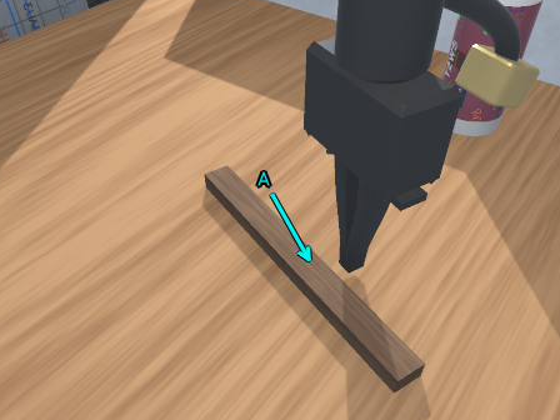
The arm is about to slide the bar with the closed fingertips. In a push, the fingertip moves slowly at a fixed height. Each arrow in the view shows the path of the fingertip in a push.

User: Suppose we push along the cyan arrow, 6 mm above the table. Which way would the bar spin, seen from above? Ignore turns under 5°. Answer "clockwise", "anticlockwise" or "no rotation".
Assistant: no rotation
